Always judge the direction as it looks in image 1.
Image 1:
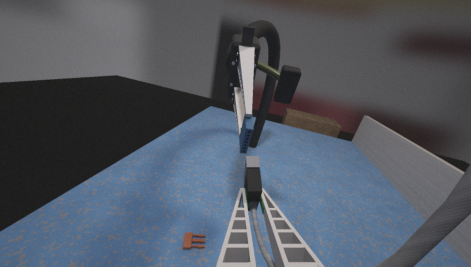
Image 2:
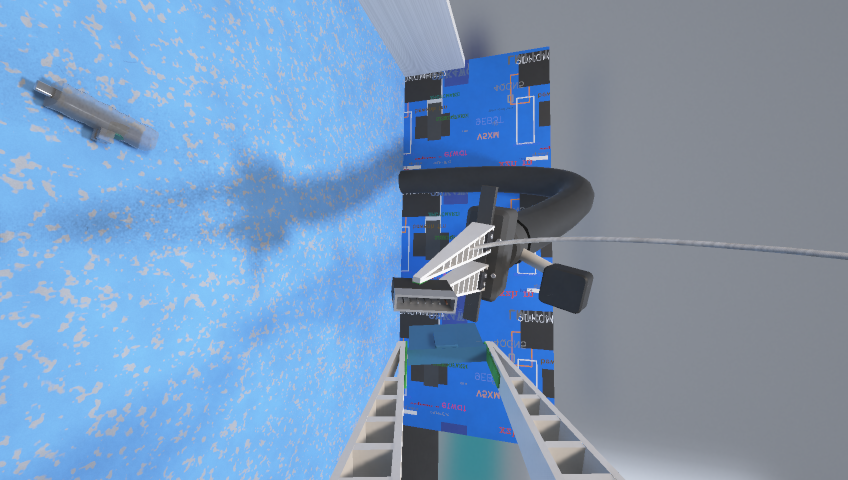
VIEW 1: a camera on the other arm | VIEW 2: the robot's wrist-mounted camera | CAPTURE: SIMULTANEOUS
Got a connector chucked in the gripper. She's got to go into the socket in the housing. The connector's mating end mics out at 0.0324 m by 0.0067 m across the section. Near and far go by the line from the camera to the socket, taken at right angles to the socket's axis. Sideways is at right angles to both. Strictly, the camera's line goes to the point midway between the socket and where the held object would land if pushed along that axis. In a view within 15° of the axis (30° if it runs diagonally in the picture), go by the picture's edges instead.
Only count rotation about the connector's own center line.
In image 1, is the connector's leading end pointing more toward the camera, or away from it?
Toward
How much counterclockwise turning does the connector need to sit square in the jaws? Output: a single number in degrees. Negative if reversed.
+3
